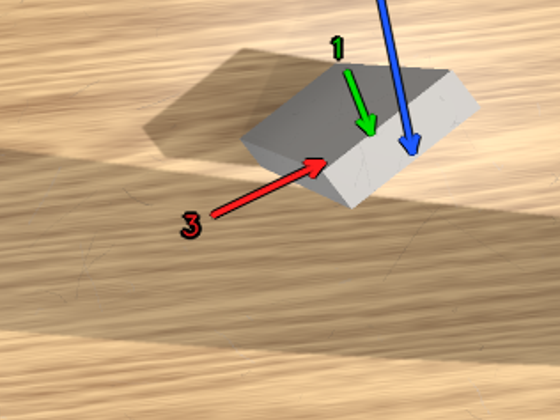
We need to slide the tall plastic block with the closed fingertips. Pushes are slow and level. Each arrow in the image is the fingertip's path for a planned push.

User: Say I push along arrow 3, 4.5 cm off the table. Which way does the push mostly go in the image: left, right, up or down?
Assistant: right

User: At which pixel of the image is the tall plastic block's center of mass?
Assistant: (343, 125)

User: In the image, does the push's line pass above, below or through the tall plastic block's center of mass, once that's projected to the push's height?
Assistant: Below it

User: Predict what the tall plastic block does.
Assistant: It slides, and turns counterclockwise by about 20° (seen from above).
